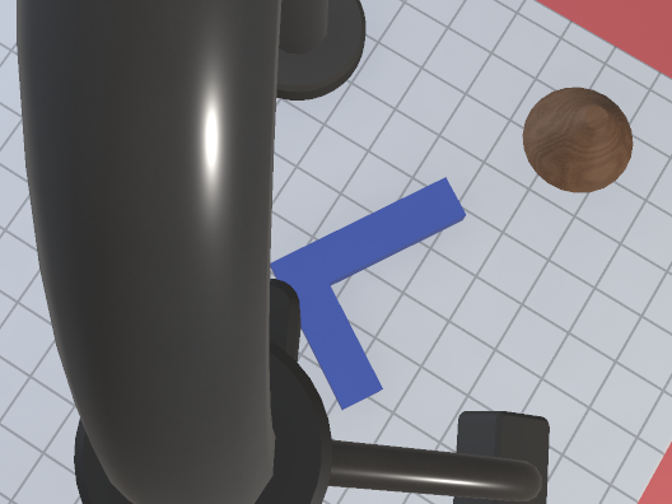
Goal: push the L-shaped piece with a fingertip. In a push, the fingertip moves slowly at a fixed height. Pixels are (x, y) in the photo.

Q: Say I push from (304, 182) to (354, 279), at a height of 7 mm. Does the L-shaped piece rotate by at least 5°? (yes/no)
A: no
